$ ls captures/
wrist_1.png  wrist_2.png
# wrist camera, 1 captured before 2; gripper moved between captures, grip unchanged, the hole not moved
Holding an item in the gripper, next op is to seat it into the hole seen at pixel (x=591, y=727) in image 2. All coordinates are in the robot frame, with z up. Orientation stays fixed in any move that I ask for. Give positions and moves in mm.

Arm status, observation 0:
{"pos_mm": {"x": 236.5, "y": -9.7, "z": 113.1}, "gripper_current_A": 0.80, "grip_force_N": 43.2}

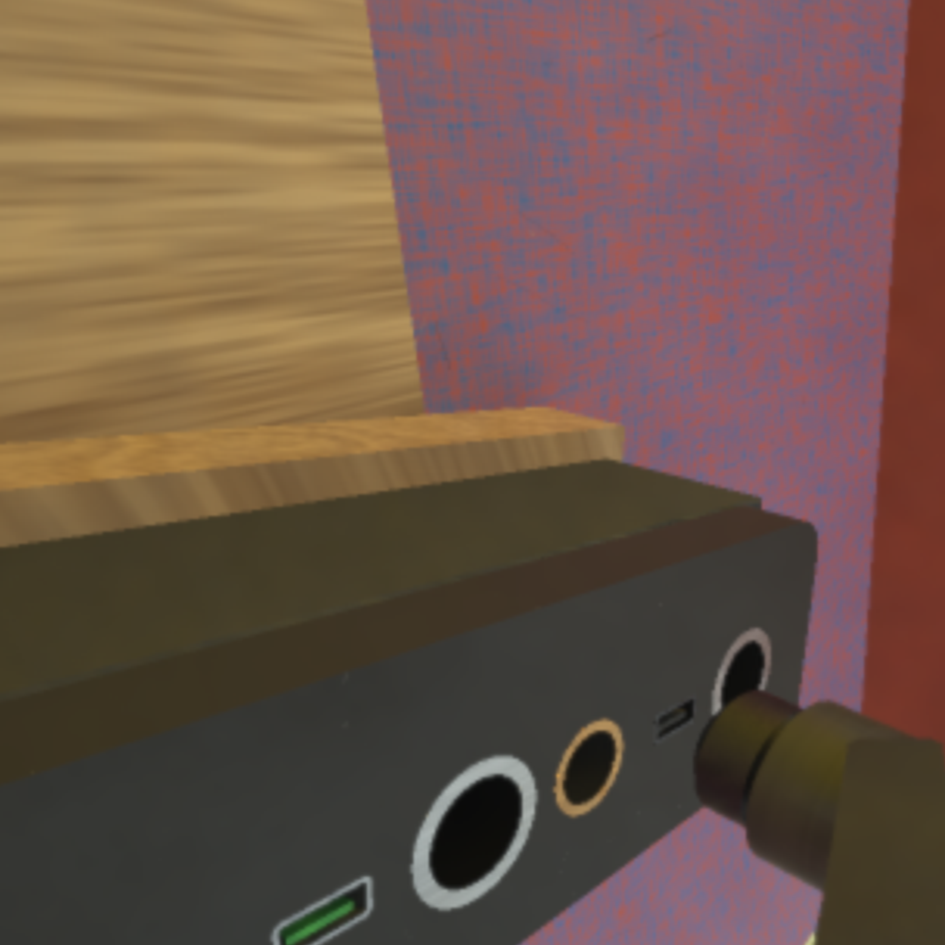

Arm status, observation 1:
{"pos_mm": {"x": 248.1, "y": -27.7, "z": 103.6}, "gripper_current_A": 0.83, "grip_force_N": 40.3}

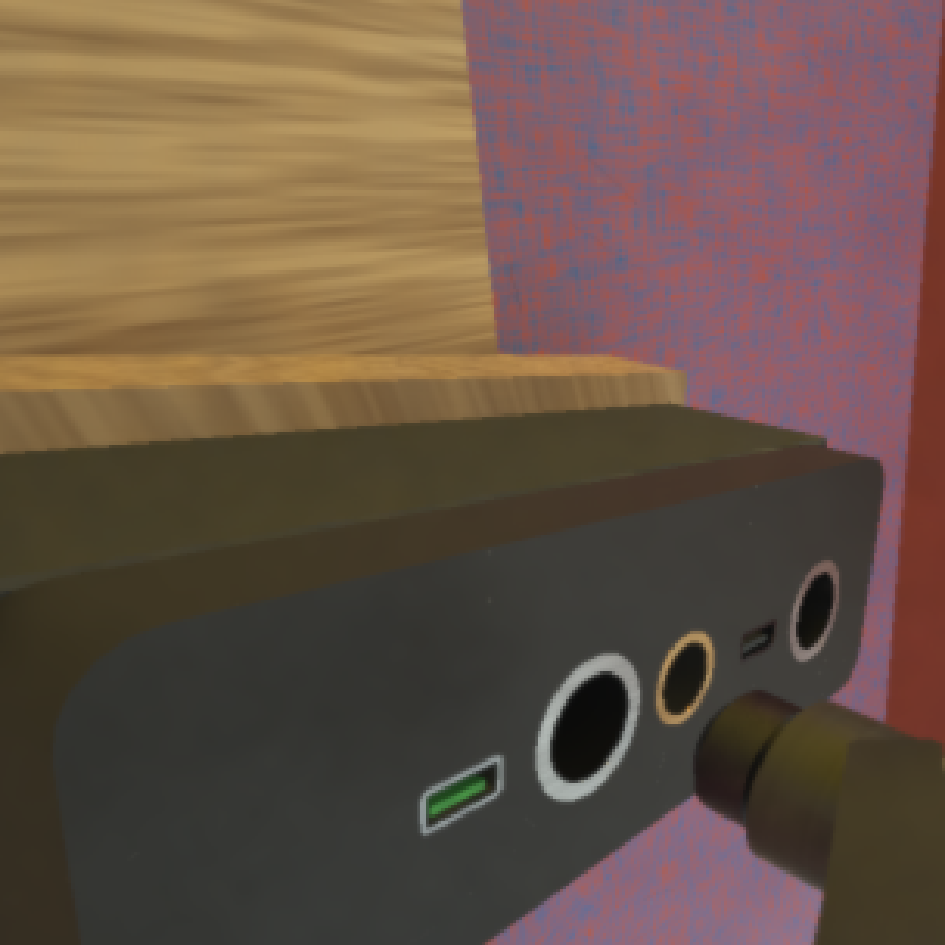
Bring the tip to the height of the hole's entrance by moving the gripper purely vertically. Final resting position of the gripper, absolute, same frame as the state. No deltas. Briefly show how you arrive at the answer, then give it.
Now at {"x": 248.1, "y": -27.7, "z": 103.6}
Move by {"x": 0.0, "y": 0.0, "z": -26.9}
x: 248.1 + 0.0 = 248.1
y: -27.7 + 0.0 = -27.7
z: 103.6 - 26.9 = 76.7
So: {"x": 248.1, "y": -27.7, "z": 76.7}
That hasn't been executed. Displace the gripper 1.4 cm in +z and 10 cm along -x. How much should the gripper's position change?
{"x": -100.0, "y": 0.0, "z": 14.0}
